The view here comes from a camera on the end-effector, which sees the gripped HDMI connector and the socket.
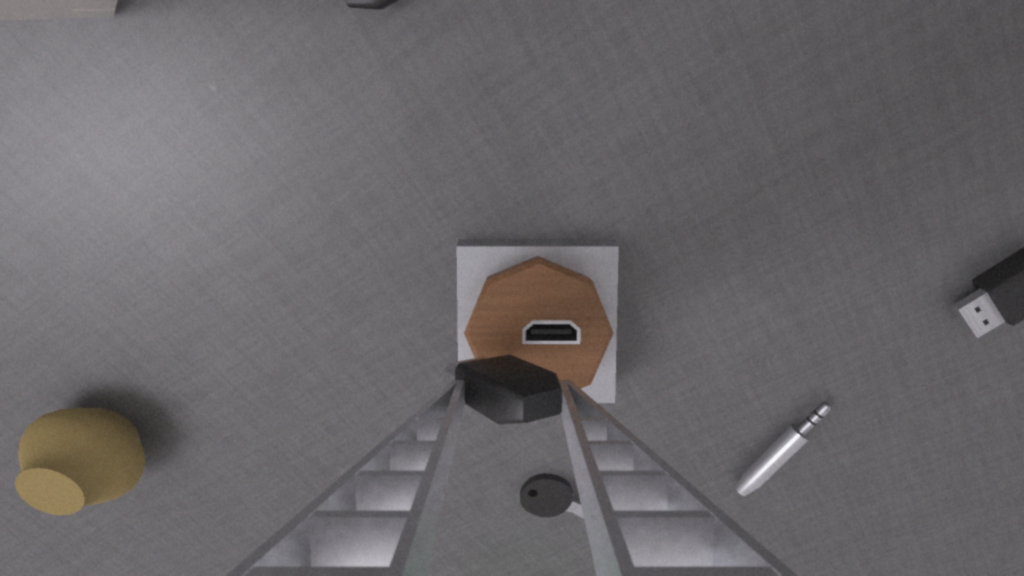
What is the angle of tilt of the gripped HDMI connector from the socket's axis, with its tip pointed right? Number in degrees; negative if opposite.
-34

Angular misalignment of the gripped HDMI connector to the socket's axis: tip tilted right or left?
left

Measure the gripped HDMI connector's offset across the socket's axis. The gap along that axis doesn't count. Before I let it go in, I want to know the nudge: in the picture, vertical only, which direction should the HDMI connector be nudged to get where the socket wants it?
Up

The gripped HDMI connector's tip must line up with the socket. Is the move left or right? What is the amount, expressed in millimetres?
right, 23 mm

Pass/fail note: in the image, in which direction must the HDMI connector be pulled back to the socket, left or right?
Right

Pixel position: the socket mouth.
[551, 332]

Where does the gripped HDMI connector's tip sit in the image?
[467, 367]

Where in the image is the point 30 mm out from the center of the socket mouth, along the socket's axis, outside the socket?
[560, 360]

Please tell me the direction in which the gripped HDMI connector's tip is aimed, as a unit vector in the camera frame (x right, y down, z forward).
[-0.56, -0.11, 0.82]

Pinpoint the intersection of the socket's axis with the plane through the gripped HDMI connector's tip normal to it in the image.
[553, 338]

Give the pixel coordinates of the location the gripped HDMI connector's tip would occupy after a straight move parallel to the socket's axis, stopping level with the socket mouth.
[469, 359]
